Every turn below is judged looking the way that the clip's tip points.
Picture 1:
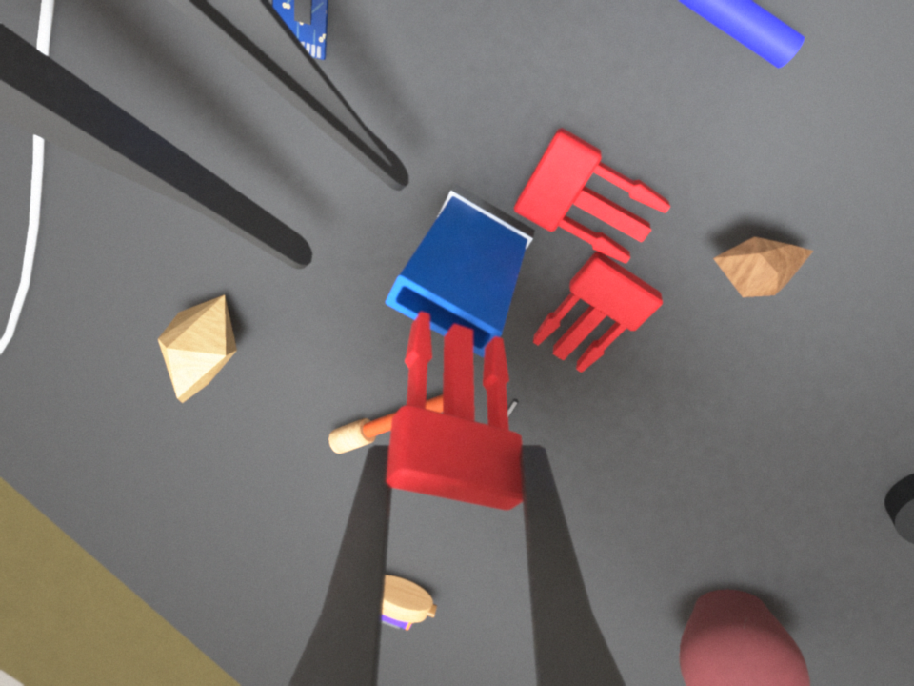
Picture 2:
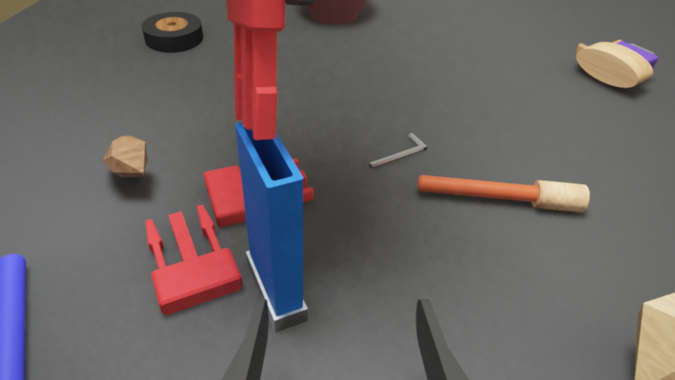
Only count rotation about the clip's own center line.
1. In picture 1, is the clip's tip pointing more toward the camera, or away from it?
away
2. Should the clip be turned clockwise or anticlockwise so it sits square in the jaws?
anticlockwise
